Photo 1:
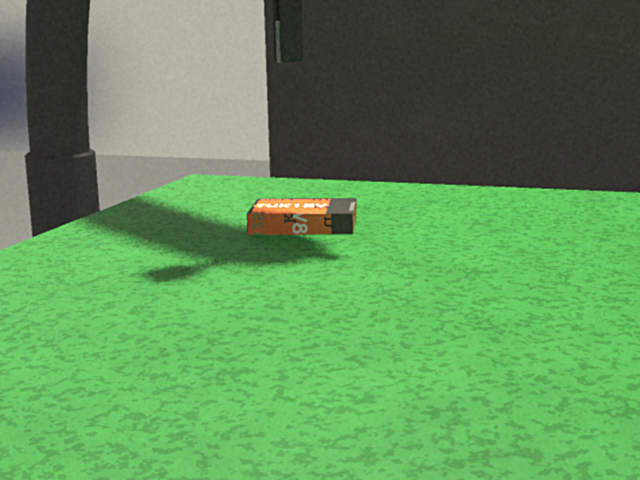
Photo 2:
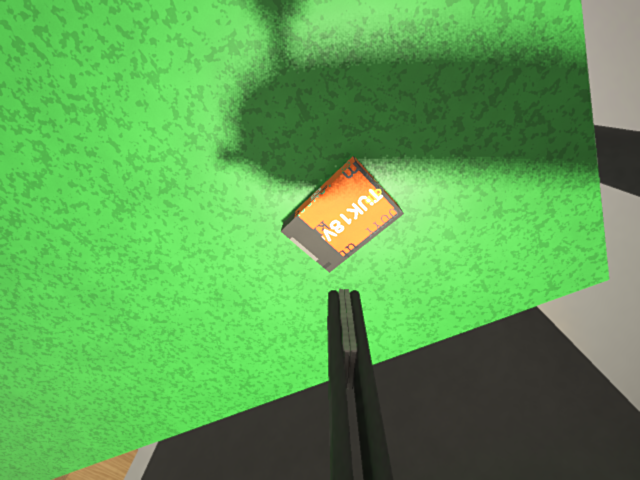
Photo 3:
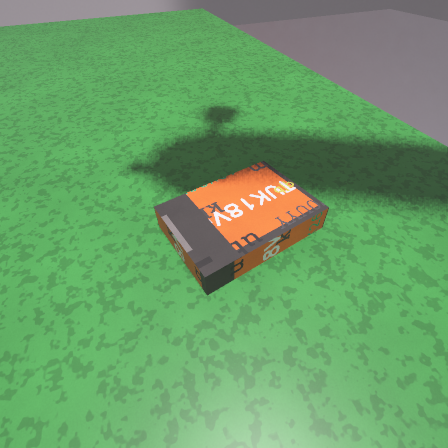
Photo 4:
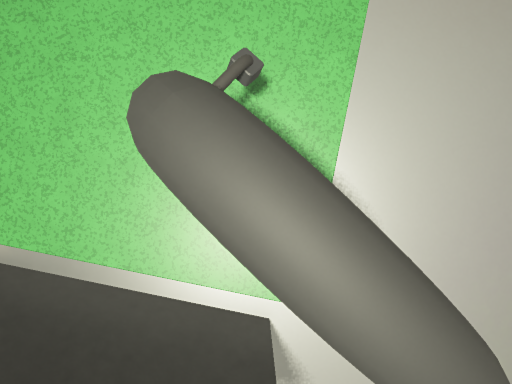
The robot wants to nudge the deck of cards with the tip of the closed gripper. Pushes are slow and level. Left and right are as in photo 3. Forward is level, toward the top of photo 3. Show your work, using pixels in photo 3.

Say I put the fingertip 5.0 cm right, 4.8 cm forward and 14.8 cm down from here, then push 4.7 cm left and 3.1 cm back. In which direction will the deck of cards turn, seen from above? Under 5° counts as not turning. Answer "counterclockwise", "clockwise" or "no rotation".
Center of mass: (240, 217)
Path: (288, 163) to (236, 186)
Looking along the push, its line passes 3.2 cm right of the center of mass.
Pushing on the right turns it counterclockwise.
Answer: counterclockwise
